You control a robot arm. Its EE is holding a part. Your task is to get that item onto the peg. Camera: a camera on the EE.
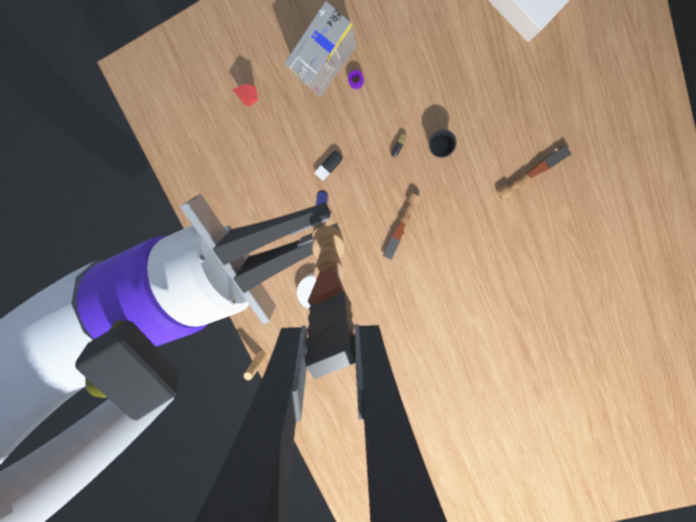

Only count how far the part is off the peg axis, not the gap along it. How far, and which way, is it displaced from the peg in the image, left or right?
5.5 mm right
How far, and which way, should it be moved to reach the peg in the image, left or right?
5.5 mm left
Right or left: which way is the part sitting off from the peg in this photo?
right
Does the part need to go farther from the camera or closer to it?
Farther from the camera, by 2.0 mm.
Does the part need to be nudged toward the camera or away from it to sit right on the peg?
Away from it
